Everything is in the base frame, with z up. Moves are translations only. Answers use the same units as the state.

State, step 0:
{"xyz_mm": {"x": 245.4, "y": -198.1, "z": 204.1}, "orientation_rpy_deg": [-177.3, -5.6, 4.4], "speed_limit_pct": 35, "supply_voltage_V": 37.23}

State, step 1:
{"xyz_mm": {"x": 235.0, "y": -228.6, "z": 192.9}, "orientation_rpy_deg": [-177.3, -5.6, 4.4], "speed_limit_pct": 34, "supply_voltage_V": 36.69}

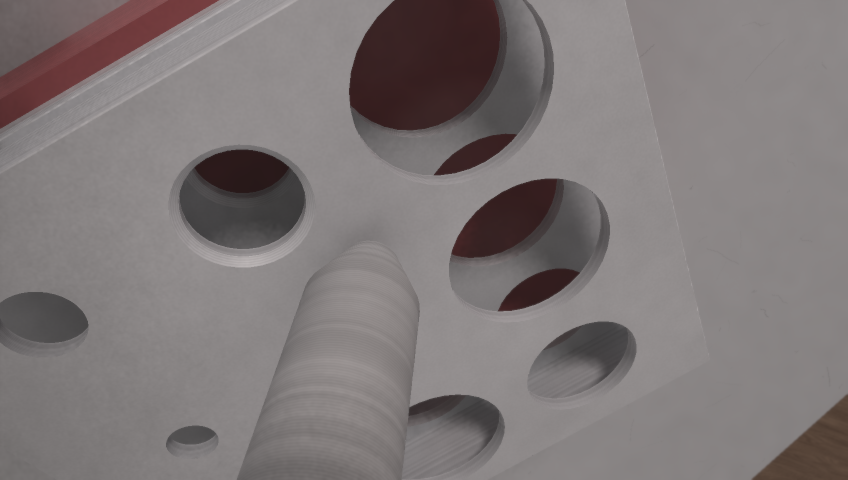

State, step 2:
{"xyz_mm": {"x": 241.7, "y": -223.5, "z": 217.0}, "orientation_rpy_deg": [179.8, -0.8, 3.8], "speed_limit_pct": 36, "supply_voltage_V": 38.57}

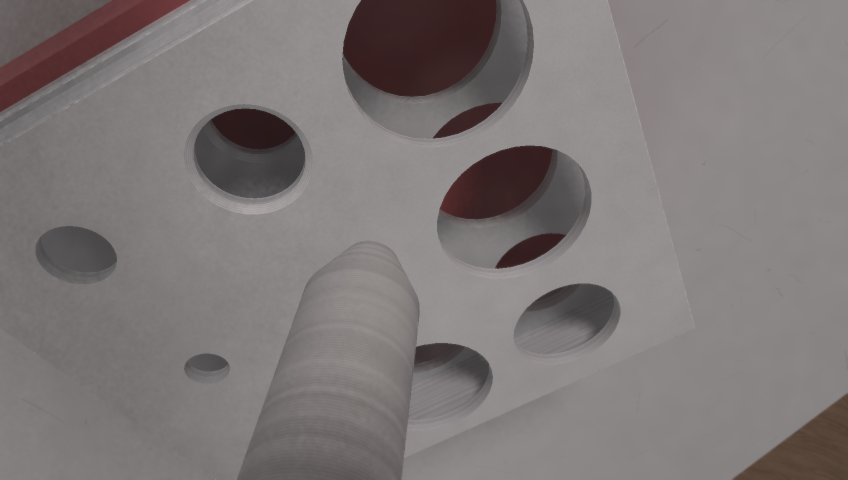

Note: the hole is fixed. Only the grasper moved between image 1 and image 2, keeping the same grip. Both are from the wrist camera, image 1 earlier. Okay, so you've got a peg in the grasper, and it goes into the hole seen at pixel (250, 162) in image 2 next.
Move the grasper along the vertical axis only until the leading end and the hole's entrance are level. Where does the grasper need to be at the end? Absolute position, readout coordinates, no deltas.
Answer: {"x": 241.7, "y": -223.5, "z": 190.5}
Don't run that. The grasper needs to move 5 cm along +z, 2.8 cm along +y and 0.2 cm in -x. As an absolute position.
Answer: {"x": 239.7, "y": -195.5, "z": 267.0}
